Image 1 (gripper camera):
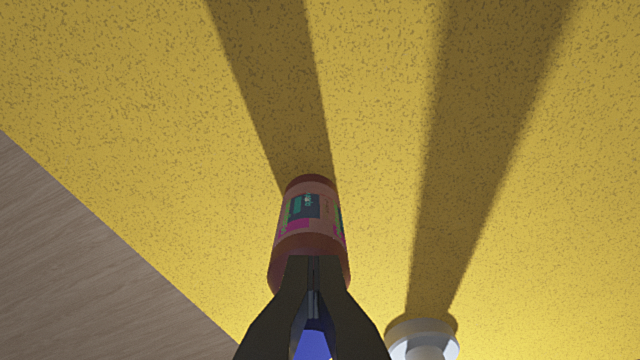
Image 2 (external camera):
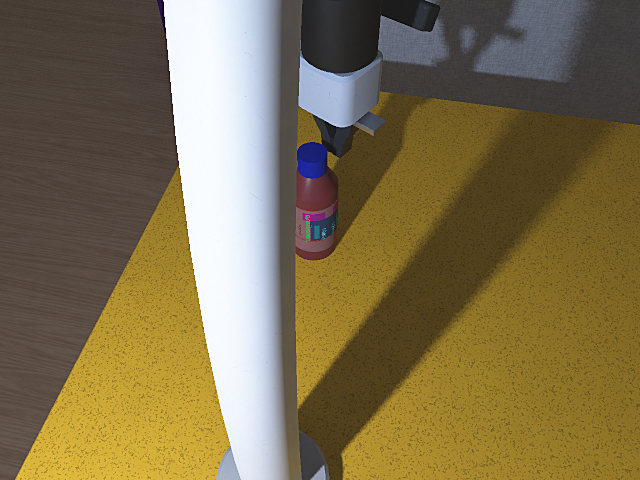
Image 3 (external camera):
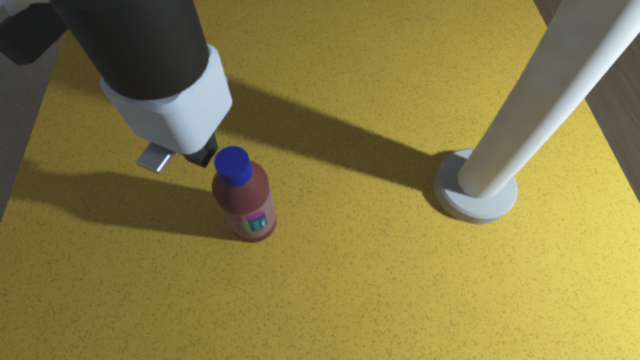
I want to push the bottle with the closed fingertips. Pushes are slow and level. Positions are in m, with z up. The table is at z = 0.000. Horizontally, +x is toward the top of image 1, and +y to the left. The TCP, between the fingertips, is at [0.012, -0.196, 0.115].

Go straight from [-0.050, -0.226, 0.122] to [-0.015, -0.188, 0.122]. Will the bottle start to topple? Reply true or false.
true
